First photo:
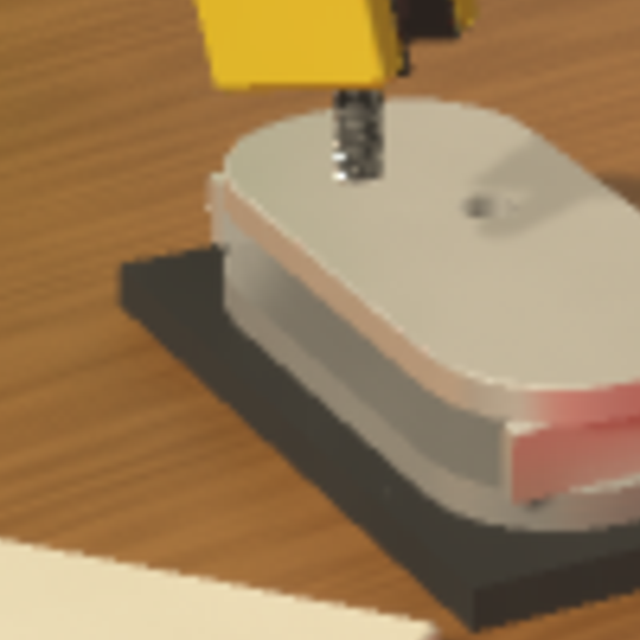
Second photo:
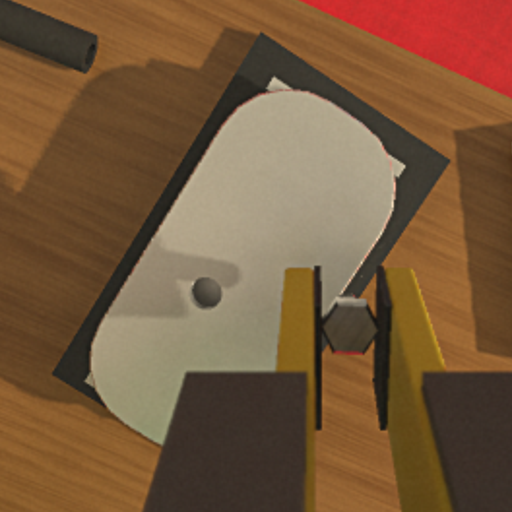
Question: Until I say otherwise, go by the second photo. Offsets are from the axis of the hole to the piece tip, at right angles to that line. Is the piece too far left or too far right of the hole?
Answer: right

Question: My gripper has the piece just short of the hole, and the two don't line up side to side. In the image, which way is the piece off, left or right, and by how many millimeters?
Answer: Right, 30.9 mm

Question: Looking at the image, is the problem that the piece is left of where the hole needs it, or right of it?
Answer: It's right of it.
